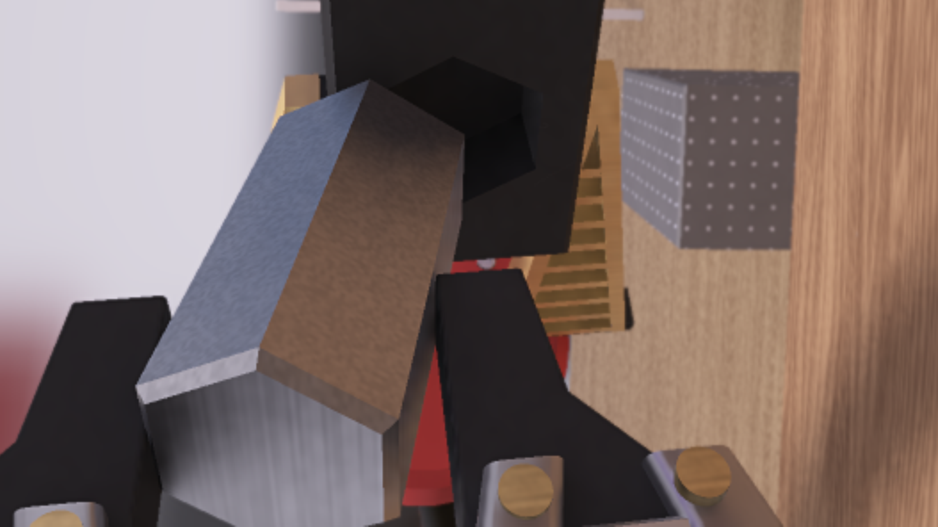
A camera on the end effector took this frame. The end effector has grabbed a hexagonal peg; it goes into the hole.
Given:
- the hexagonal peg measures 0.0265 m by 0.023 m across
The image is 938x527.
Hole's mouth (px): (451, 138)
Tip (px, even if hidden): (374, 163)
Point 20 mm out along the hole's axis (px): (469, 252)
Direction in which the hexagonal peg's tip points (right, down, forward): [0.13, -0.52, 0.85]
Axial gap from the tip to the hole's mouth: 6.3 mm
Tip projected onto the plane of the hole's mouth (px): (372, 130)
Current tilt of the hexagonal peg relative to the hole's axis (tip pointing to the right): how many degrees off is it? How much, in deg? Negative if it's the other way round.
14
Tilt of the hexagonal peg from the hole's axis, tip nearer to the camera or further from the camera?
Further
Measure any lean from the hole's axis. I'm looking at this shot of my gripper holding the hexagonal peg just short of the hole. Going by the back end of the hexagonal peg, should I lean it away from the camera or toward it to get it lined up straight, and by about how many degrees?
Away from the camera, 9°
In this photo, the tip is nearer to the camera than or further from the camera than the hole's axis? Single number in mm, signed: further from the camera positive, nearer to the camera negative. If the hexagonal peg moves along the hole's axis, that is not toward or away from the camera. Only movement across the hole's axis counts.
-3.0
